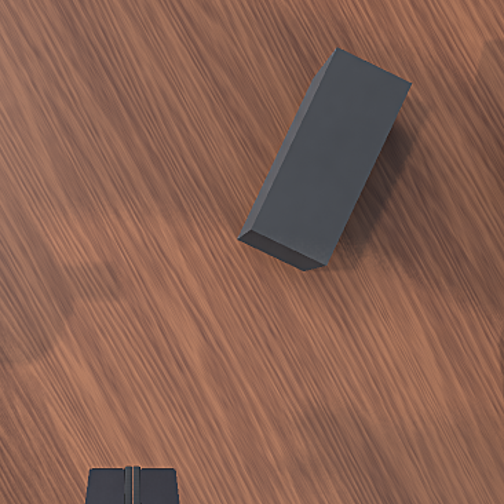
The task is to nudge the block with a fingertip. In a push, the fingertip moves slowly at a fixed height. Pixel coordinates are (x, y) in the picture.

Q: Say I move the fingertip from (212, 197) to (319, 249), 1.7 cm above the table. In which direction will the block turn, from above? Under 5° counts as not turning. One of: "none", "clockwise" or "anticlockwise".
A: anticlockwise
